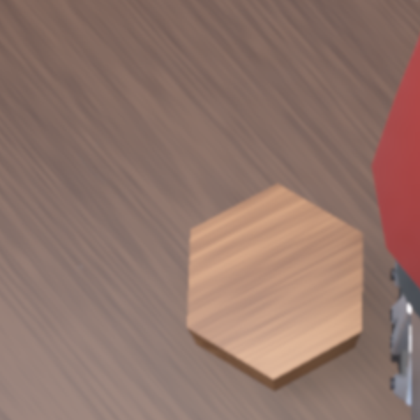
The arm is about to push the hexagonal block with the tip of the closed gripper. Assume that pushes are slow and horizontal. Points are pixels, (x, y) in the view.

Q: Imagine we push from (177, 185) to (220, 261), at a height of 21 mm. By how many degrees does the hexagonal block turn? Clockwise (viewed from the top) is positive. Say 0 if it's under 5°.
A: -21
